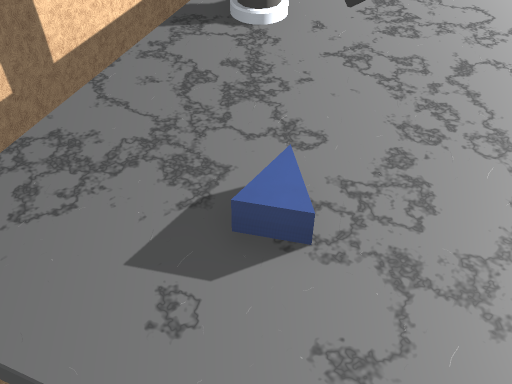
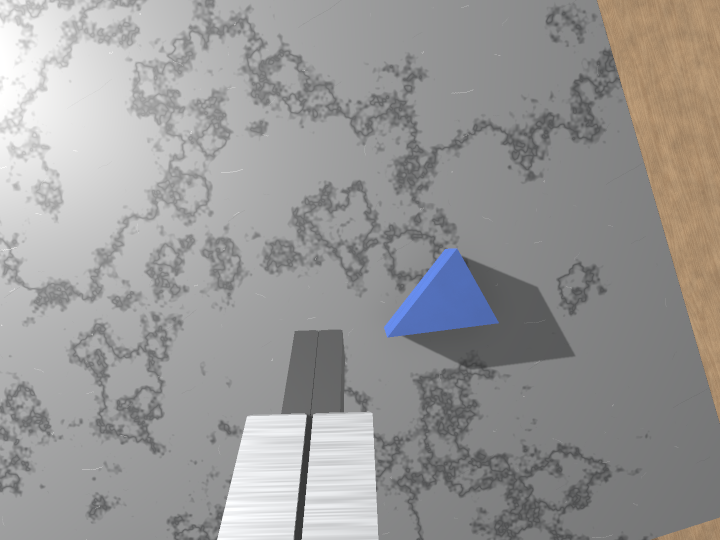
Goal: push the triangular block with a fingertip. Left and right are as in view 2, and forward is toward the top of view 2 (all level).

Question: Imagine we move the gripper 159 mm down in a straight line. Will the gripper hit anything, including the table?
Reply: No
